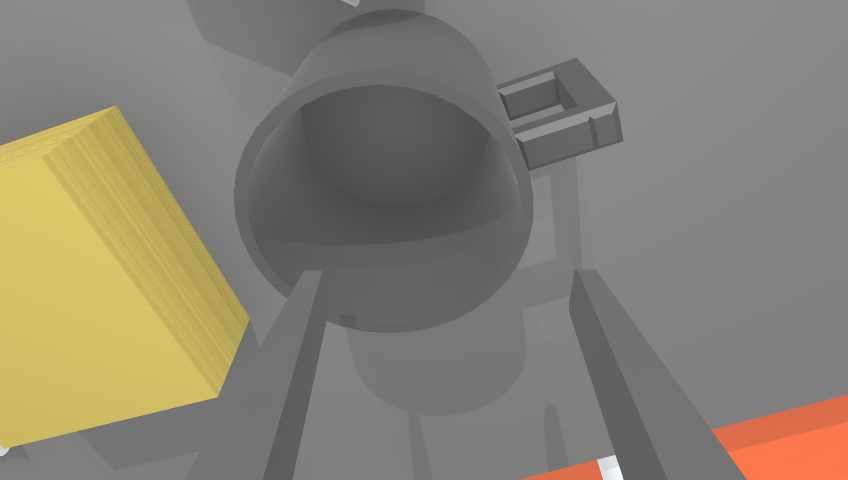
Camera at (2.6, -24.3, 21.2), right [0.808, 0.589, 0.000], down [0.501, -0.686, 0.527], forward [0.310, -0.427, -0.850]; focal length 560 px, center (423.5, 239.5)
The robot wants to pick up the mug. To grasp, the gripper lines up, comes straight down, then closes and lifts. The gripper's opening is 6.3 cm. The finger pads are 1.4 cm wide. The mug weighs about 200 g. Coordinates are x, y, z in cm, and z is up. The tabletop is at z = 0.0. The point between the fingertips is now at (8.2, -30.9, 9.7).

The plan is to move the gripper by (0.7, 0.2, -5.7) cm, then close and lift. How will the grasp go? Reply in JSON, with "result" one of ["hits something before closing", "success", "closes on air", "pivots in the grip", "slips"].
{"result": "success"}

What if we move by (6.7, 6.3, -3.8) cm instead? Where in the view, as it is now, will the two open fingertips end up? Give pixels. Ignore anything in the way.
(640, 183) and (847, 182)

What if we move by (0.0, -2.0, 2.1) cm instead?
(270, 396) and (532, 395)
